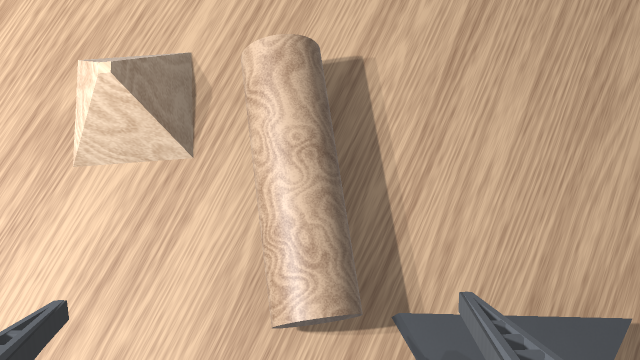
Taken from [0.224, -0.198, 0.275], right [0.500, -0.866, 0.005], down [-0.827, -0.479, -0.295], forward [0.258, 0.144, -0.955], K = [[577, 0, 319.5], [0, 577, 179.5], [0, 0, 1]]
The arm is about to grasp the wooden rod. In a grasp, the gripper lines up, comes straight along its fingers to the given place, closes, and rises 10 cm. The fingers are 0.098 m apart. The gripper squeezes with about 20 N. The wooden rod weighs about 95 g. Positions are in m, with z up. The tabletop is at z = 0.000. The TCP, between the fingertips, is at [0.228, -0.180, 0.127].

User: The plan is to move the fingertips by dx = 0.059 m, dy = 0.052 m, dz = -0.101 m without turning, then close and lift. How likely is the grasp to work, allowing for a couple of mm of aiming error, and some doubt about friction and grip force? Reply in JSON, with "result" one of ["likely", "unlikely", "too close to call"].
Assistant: {"result": "likely"}

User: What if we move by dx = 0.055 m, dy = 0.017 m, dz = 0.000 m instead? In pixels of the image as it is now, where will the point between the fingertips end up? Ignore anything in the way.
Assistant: [317, 101]

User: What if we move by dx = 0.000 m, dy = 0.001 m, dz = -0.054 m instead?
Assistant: [276, 318]

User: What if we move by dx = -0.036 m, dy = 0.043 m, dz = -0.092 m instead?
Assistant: [144, 351]

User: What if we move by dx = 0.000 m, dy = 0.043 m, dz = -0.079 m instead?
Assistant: [188, 267]

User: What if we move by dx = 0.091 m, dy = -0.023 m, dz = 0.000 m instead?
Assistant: [499, 64]
